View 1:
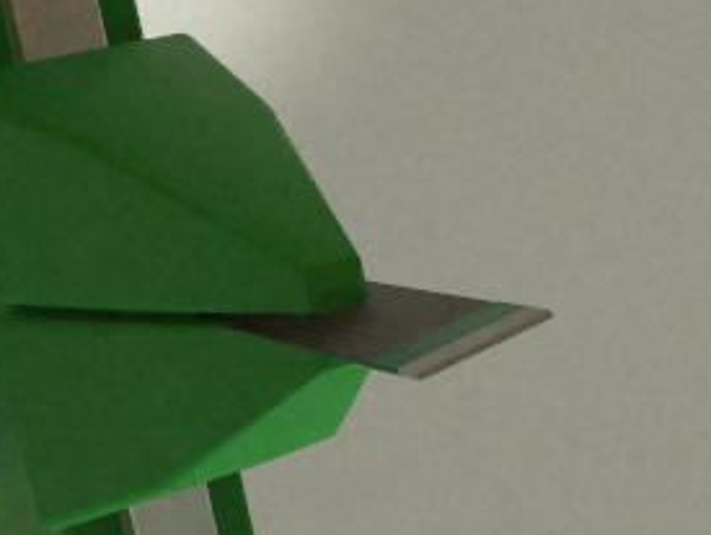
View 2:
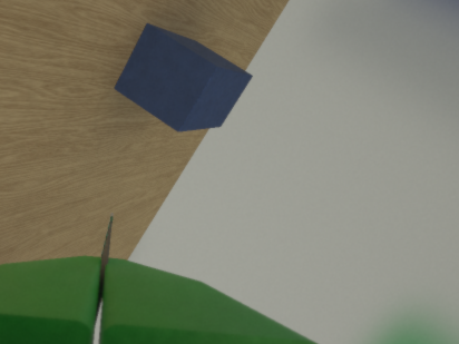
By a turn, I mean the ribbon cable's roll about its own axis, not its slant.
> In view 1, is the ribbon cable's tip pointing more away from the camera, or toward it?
Toward
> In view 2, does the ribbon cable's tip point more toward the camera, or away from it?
Away
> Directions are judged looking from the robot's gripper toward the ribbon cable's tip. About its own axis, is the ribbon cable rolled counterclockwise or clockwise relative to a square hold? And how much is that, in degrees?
Clockwise, 8 degrees
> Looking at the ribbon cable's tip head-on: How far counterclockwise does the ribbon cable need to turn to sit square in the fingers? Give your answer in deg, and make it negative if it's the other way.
-8
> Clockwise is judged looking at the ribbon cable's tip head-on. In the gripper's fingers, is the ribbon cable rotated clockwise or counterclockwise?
Counterclockwise
